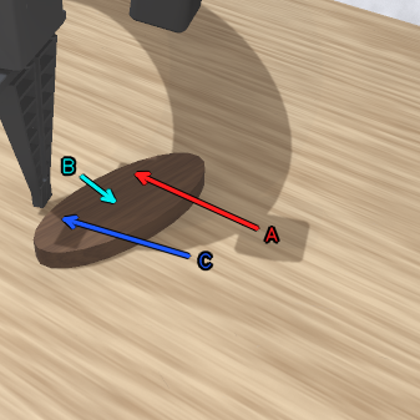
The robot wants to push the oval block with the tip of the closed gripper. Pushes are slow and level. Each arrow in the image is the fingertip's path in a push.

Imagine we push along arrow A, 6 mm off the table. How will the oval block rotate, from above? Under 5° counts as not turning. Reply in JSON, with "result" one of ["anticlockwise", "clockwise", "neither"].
{"result": "anticlockwise"}
